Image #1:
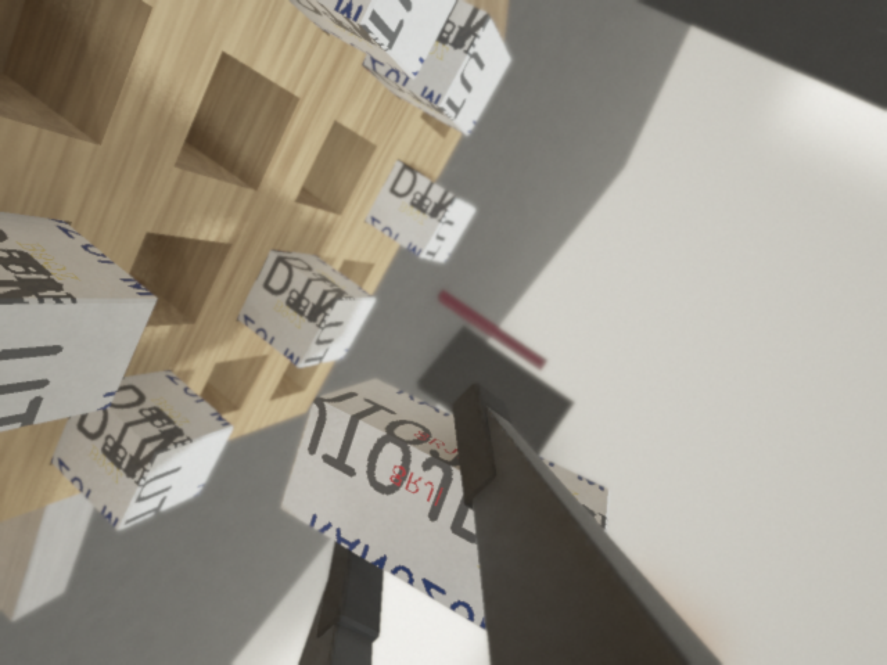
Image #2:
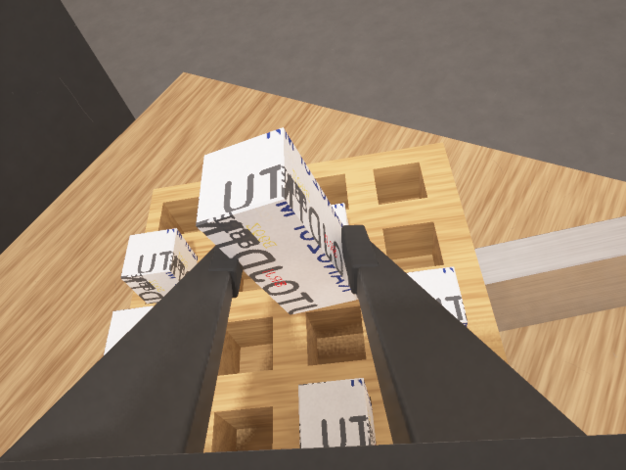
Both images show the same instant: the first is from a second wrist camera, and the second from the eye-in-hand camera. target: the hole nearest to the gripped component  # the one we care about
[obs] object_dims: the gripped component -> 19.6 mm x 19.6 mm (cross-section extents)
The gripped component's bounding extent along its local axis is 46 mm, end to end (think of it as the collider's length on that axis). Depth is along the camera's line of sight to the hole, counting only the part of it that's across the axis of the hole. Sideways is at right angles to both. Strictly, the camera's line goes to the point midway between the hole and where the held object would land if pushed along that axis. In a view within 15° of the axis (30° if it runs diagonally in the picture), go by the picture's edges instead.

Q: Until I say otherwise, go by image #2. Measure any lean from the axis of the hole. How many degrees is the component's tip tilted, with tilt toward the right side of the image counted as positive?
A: 12°
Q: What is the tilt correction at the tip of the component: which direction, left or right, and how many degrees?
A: Left, 12°
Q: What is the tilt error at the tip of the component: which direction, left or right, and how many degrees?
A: Right, 12°
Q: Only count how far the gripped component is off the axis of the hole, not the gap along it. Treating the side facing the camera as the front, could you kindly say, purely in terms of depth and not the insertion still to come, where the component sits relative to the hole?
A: In front of it
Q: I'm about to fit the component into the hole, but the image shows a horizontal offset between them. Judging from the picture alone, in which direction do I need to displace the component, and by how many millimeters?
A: Left, 2.3 mm.
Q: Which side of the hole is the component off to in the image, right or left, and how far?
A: Right, 2.3 mm
